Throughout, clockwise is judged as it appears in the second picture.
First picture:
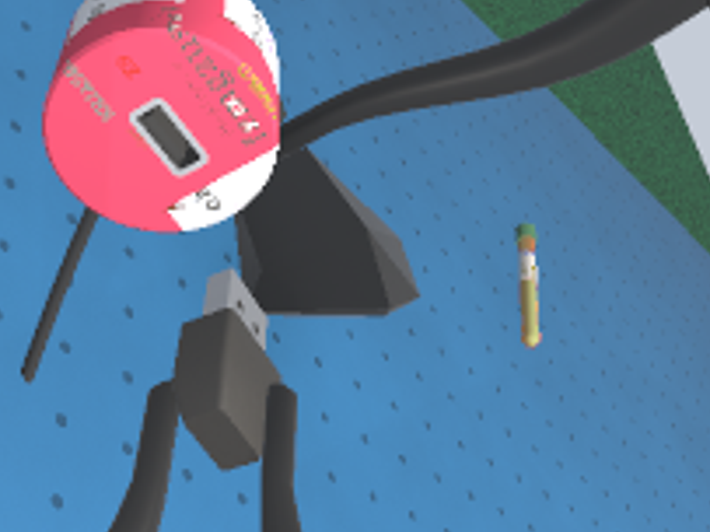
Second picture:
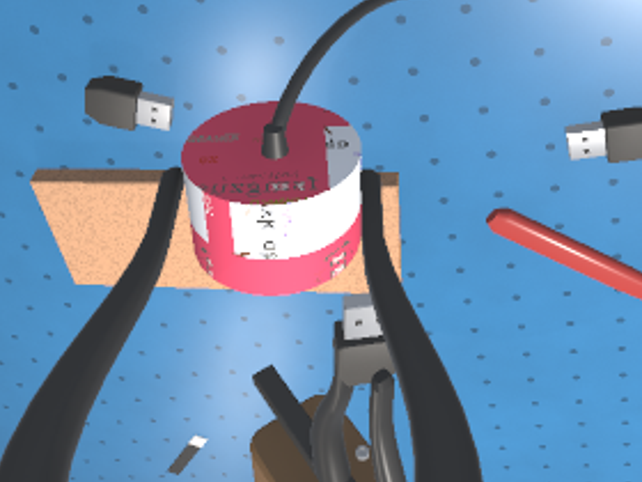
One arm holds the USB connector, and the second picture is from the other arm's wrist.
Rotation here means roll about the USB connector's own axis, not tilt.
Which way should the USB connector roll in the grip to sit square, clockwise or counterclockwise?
Counterclockwise
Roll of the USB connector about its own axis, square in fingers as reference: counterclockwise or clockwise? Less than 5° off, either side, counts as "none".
Clockwise
